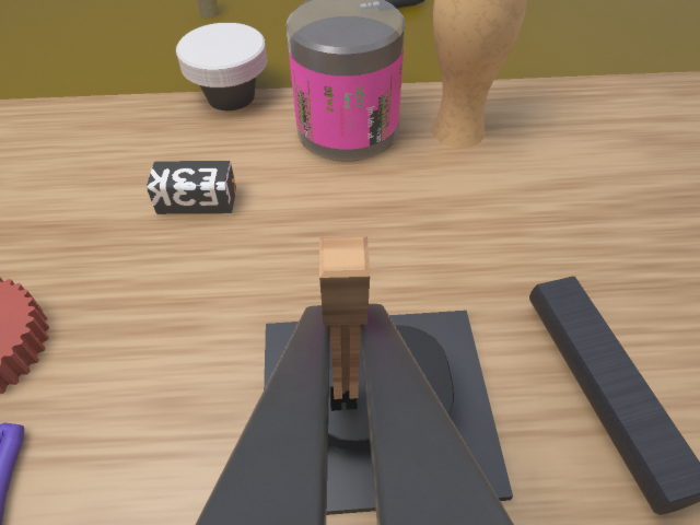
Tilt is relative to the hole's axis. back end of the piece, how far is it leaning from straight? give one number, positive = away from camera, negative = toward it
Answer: -5°
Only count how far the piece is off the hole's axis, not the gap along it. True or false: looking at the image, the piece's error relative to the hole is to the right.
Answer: True
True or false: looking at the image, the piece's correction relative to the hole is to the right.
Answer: False
